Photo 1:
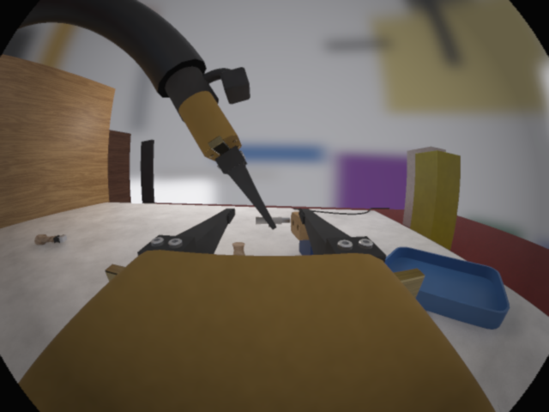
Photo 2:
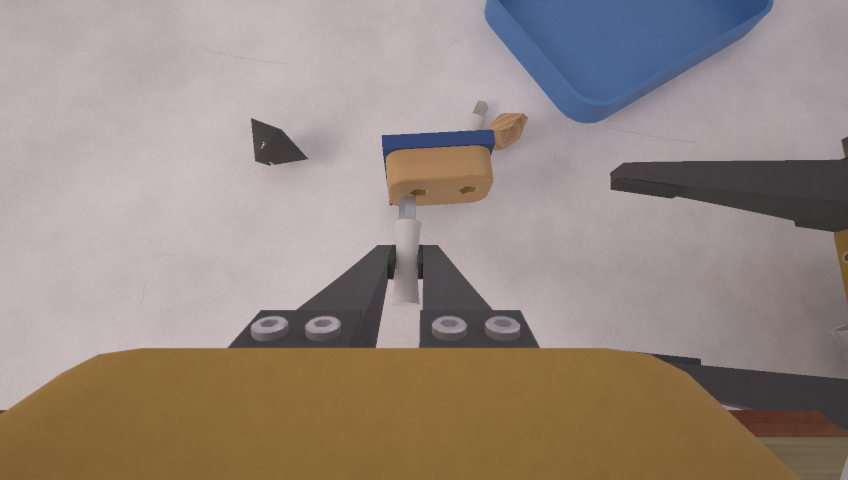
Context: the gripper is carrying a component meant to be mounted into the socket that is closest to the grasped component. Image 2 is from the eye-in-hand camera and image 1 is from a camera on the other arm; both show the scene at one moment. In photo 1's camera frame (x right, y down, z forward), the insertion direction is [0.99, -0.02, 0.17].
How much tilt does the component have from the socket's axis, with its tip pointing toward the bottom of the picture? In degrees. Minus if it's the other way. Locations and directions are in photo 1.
1

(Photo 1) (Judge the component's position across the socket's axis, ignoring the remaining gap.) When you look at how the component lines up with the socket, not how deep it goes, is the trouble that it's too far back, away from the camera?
Yes

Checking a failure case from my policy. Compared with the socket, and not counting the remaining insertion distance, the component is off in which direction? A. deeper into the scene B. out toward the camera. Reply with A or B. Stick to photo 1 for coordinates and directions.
A

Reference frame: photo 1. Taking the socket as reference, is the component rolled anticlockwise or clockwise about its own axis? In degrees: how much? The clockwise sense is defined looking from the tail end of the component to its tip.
Hard to tell from this view: probably between 23 deg clockwise and 8 deg anticlockwise. A closer look or another angle would help.

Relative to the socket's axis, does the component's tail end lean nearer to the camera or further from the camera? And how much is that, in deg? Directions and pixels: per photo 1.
Further, 5 deg

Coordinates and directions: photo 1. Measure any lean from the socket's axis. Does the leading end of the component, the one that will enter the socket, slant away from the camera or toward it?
toward
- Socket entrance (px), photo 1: (293, 222)
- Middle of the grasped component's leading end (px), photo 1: (289, 220)
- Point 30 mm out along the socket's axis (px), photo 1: (265, 223)
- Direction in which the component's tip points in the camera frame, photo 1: [1.00, 0.00, 0.08]
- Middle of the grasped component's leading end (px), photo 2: (408, 198)
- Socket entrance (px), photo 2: (418, 193)
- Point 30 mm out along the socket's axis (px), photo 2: (425, 276)
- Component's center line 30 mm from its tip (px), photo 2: (406, 284)
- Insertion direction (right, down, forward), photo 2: [-0.08, -0.95, 0.29]
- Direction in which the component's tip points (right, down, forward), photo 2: [0.02, -0.95, 0.30]
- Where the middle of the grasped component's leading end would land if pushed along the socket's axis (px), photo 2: (408, 191)
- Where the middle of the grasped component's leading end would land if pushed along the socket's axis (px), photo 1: (292, 220)

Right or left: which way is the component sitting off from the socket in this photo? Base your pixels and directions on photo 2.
left

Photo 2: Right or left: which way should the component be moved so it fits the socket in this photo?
right
